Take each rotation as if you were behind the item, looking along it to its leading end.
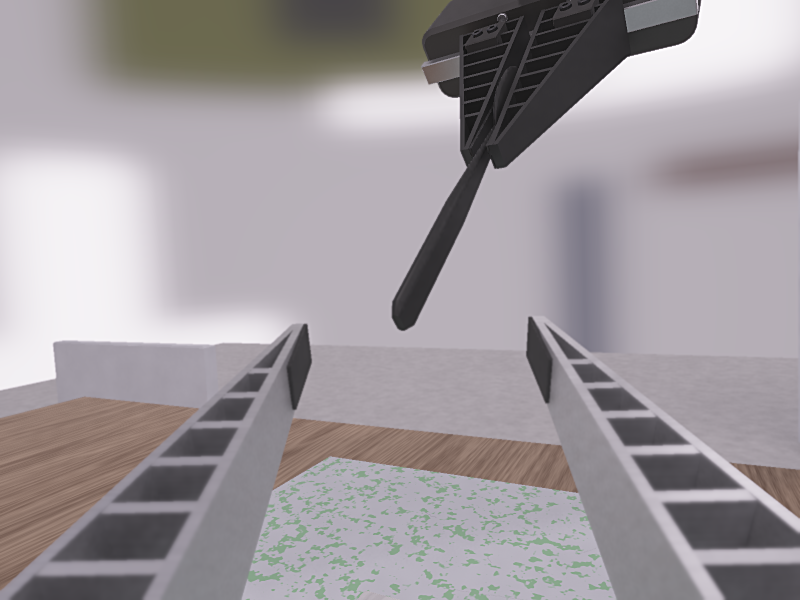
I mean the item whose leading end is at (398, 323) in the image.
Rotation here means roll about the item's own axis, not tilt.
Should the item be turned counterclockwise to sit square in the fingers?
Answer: No
